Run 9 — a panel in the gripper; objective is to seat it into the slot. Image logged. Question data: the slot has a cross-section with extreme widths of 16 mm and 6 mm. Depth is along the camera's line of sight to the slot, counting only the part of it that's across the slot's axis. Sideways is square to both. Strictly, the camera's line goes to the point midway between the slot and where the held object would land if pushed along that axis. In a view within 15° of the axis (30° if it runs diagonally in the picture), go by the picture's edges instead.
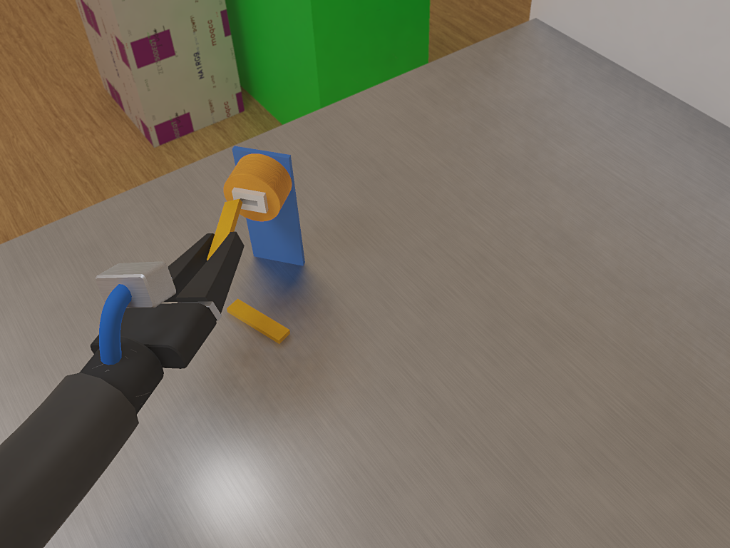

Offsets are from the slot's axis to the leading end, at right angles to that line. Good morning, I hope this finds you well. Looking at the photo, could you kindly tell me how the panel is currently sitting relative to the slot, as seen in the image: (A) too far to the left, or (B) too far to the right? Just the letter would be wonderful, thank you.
A
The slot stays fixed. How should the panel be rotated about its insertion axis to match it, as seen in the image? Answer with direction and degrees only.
clockwise 21 degrees
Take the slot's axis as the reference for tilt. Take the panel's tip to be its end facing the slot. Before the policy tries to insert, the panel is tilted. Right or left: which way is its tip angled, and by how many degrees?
Left, 11 degrees
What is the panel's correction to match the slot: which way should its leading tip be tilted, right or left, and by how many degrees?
Right, 11 degrees
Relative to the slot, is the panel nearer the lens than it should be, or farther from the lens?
Farther
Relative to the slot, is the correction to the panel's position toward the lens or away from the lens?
Toward the lens
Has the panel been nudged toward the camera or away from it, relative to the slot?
Away from it
